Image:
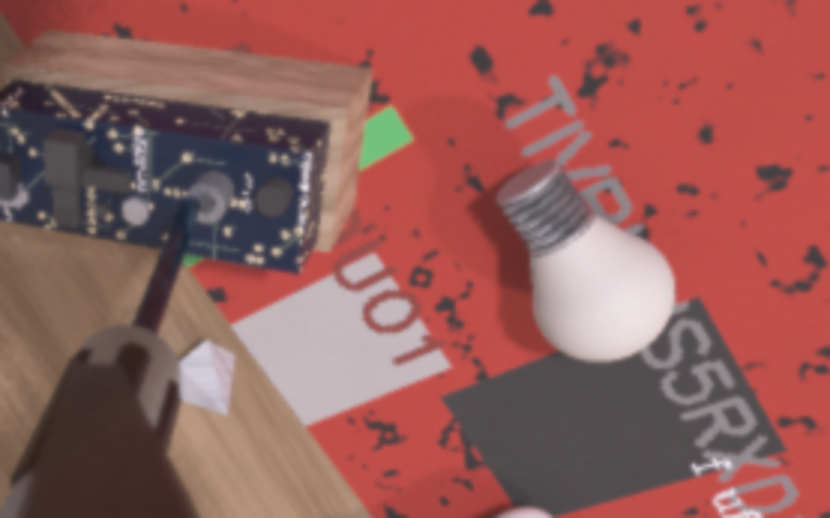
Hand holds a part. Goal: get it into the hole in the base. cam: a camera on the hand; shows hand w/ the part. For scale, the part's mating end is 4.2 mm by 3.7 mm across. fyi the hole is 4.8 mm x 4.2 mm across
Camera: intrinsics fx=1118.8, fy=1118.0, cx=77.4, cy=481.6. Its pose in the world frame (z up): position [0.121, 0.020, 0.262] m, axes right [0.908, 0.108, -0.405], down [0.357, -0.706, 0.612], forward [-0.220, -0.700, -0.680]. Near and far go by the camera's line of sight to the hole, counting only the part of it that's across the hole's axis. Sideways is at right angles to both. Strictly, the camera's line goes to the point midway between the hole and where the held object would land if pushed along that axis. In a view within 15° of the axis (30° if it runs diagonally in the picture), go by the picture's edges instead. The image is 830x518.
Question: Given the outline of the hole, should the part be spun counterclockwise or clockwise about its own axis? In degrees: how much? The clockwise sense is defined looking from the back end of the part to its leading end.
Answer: Hard to tell from this view: probably between 12° counterclockwise and 49° counterclockwise. A closer look or another angle would help.
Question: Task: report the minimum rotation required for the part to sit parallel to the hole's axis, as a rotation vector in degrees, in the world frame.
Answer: [13, -11, 0]
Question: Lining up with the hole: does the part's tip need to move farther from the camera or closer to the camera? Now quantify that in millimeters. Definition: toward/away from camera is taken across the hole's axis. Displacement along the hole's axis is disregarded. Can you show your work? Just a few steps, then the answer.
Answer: Leading end at x=191, y=205, hole at x=204, y=203
Gap along the axis ≈ 1.3 mm
Pushed straight in, it lands at x=193, y=202
Its miss has a component of 5.6 px farther from the camera
Scale that way ≈ 4.43 px/mm
Offset = 5.6 / 4.43 = 1.3 mm
Final answer: Closer, 1.3 mm
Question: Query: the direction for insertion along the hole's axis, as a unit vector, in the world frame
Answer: [0.00, 0.00, -1.00]
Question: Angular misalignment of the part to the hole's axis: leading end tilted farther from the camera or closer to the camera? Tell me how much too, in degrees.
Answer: Farther, 17°
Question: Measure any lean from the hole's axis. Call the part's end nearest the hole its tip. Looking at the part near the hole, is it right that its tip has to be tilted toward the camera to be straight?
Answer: Yes
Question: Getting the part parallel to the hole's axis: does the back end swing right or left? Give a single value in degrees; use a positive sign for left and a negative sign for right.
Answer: 5
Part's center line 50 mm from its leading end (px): x=158, y=292
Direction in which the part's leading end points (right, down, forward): [0.19, -0.49, 0.85]
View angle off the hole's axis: 32°
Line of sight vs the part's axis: 17°
